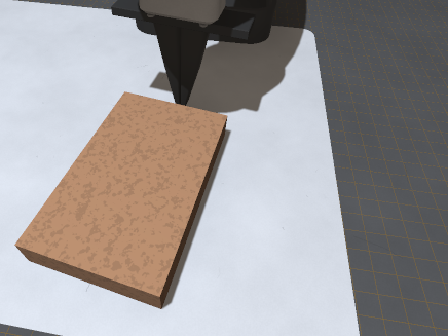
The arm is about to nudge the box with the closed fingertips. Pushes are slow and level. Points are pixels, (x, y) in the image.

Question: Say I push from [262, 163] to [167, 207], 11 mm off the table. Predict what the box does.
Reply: It slides, and turns clockwise by about 15° (seen from above).
